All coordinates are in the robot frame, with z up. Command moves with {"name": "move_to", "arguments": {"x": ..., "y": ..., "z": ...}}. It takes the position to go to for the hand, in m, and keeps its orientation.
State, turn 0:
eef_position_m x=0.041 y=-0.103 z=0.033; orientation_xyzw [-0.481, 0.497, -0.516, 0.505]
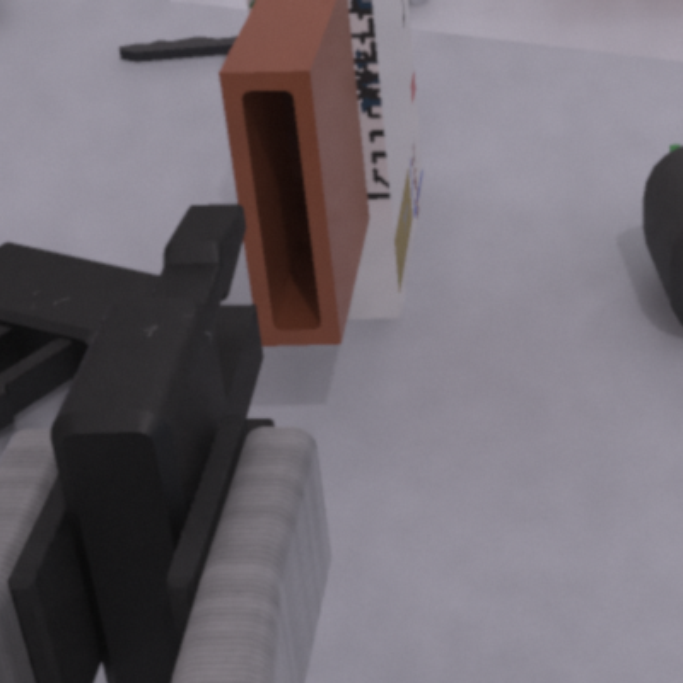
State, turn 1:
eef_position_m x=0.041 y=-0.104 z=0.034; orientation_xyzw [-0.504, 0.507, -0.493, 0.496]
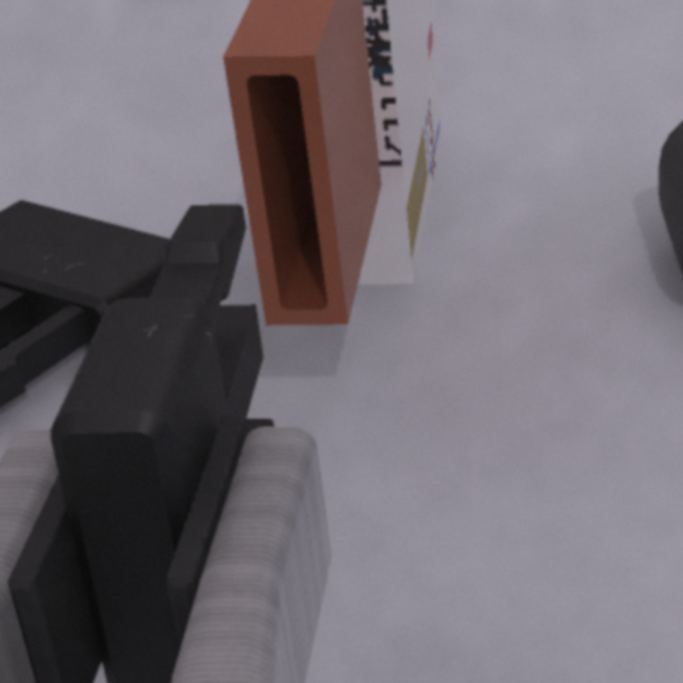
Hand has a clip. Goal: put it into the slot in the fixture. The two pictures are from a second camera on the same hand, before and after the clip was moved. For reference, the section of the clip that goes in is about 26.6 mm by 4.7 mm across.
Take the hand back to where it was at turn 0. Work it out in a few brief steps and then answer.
Now at x=0.041 y=-0.104 z=0.034
Move by x=0.000 y=0.001 z=-0.001
x: 0.041 + 0.000 = 0.041
y: -0.104 + 0.001 = -0.103
z: 0.034 - 0.001 = 0.033
So: {"name": "move_to", "arguments": {"x": 0.041, "y": -0.103, "z": 0.033}}

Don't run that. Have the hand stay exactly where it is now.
{"name": "move_to", "arguments": {"x": 0.041, "y": -0.104, "z": 0.034}}
